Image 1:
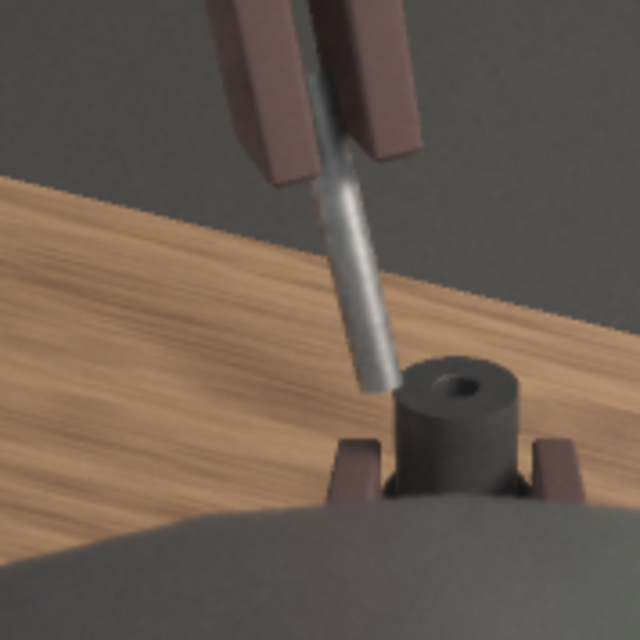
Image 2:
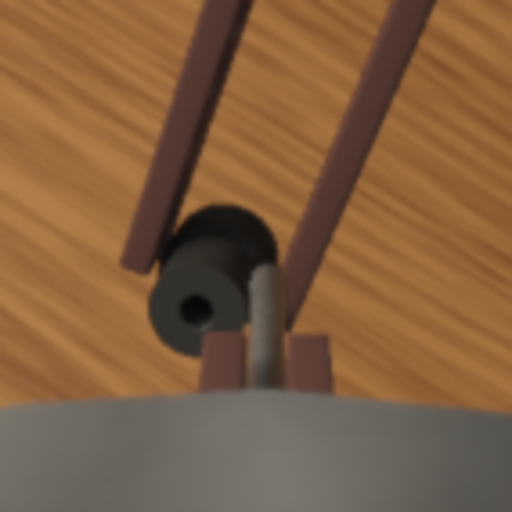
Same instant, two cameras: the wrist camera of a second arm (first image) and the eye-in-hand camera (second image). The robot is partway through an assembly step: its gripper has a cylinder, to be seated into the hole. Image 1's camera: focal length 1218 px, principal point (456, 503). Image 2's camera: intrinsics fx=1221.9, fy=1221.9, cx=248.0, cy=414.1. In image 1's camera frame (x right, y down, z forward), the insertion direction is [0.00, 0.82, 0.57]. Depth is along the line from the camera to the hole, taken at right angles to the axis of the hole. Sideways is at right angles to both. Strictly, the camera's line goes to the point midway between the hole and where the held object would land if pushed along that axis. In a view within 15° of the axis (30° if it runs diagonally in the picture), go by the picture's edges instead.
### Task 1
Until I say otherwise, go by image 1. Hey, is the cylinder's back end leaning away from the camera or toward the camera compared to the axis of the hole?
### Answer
Away

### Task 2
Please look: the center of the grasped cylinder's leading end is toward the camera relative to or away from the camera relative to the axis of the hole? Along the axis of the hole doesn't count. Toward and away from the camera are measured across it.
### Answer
Toward

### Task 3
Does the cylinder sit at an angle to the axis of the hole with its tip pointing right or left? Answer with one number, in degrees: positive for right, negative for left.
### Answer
11
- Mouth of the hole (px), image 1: (456, 386)
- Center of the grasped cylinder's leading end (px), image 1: (381, 386)
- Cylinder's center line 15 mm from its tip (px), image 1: (343, 223)
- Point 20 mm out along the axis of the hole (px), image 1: (456, 194)
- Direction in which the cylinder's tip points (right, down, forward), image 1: [0.20, 0.91, 0.36]
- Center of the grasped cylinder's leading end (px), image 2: (268, 279)
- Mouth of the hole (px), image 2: (196, 312)
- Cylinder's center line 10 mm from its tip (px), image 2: (267, 329)
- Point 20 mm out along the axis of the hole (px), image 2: (165, 374)
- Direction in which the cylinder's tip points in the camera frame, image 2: [0.03, -0.66, 0.75]
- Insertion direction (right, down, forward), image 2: [0.14, -0.43, 0.89]
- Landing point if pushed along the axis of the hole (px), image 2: (274, 264)
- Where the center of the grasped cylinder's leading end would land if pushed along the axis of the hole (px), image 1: (383, 437)

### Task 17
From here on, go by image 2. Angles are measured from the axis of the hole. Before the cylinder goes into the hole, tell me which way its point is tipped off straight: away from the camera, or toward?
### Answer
Toward

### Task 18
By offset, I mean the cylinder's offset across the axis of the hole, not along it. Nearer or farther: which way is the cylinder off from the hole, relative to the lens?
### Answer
Nearer
